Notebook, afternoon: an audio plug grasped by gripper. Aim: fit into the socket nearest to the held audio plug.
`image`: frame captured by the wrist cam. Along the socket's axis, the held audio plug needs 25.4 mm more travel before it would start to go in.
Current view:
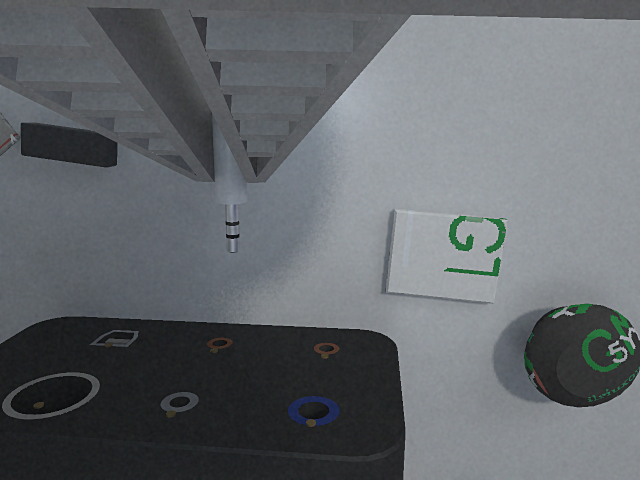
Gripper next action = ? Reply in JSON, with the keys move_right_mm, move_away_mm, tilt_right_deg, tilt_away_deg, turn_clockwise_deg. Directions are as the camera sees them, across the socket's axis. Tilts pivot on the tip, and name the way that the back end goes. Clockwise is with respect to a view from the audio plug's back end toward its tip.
{"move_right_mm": -4.7, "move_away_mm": -1.7, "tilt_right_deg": 0, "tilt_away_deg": 4, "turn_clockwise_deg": 0}
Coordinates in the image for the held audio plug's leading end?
(233, 251)
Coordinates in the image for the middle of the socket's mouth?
(219, 343)
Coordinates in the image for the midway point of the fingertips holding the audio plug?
(231, 149)
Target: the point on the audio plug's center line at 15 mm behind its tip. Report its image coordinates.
(231, 197)
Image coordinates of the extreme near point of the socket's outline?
(219, 346)
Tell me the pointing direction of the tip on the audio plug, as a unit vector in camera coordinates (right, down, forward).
[-0.02, 0.95, 0.31]
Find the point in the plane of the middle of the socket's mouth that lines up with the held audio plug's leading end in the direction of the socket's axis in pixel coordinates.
(236, 339)
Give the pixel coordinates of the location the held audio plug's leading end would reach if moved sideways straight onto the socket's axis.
(215, 254)
